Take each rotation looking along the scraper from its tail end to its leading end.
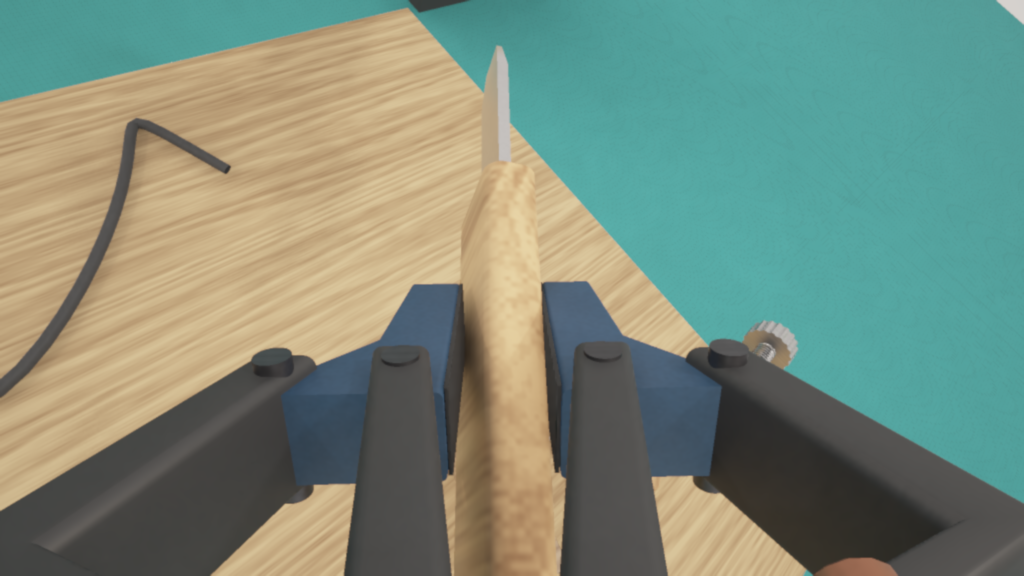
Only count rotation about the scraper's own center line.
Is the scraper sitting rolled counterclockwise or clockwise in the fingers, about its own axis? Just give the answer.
clockwise
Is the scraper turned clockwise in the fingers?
yes
